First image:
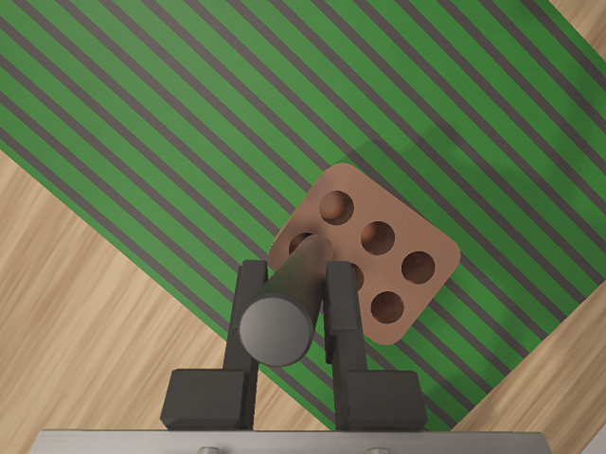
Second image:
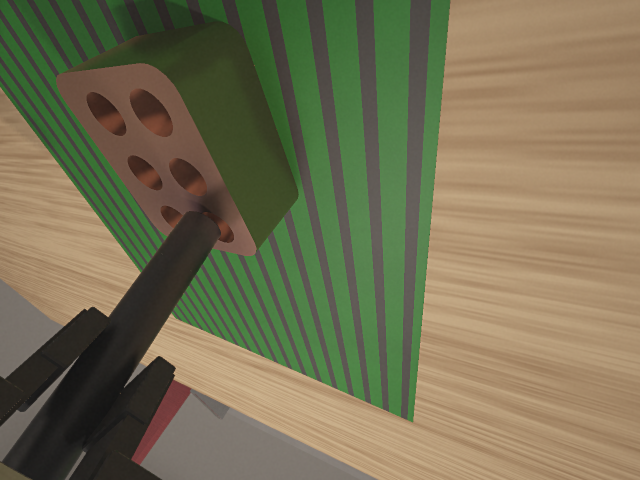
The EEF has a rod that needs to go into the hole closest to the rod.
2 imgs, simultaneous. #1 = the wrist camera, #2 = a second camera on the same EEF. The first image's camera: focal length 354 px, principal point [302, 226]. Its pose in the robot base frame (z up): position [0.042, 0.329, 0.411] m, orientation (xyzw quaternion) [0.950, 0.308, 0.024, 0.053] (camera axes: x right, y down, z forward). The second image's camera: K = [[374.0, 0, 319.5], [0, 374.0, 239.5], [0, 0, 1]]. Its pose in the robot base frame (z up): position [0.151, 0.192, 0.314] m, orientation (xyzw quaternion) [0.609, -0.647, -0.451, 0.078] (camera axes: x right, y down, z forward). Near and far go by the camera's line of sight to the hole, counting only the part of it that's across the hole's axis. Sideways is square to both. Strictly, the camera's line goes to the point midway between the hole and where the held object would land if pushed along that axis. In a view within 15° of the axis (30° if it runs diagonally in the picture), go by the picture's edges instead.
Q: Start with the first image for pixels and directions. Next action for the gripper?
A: Swing the rod's back end 8° right, pivoting on its tip. Move the rod 5 mm left. Then guide it straight in.
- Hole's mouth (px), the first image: [305, 249]
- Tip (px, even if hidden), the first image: [316, 251]
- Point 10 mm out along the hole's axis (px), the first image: [306, 253]
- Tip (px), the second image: [203, 223]
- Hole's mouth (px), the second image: [216, 227]
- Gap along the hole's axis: 3 mm
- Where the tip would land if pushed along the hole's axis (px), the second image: [207, 219]
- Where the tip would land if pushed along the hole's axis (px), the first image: [316, 250]
